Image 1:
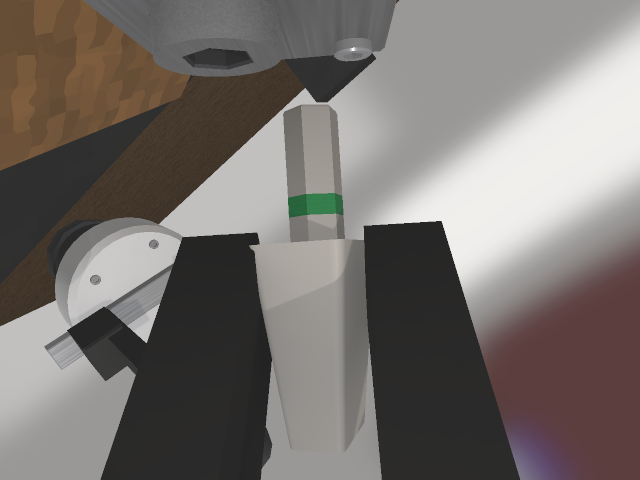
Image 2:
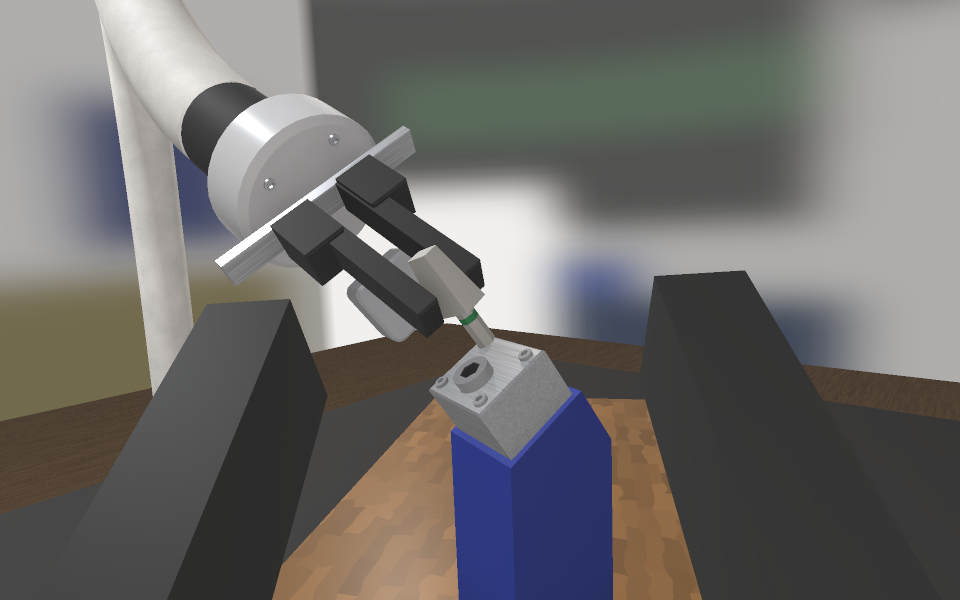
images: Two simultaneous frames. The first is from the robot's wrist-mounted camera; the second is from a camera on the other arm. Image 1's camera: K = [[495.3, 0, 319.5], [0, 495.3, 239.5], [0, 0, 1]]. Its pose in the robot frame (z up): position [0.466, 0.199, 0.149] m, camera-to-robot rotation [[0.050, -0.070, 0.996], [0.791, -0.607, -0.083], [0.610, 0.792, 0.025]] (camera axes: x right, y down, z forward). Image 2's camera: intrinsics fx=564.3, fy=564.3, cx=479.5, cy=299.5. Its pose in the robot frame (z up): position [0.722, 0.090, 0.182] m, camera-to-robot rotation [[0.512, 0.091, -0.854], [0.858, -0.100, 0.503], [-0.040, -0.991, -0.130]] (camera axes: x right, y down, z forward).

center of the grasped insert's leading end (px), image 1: x=310, y=111
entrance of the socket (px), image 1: x=219, y=59
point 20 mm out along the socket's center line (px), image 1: x=231, y=216
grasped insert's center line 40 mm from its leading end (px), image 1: x=327, y=404
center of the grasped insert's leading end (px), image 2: x=487, y=342
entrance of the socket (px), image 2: x=469, y=369
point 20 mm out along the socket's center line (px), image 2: x=443, y=332
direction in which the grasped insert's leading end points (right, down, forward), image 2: [0.56, 0.77, 0.30]
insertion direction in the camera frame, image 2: [0.51, 0.77, 0.39]
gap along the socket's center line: 6 mm
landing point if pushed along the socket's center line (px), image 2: x=495, y=354
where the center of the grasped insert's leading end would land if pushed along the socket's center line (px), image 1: x=307, y=64

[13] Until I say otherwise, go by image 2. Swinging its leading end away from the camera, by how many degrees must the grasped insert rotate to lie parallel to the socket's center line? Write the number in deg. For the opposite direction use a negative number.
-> +5.4

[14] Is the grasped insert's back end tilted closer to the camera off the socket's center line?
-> no

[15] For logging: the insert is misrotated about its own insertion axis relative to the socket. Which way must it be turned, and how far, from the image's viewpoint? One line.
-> clockwise 14.6 degrees

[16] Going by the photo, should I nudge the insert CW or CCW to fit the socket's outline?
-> Nudge it 14.6° CW.

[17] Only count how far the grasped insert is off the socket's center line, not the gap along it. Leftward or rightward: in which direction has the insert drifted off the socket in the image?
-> Rightward

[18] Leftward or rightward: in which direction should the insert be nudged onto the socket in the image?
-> Leftward

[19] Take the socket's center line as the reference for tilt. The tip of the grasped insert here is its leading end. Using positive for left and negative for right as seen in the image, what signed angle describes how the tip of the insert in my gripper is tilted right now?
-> -1.9°

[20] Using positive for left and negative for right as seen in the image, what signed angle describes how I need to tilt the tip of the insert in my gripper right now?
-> 1.9°

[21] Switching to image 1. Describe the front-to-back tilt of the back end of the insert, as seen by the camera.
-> Leaning toward the camera
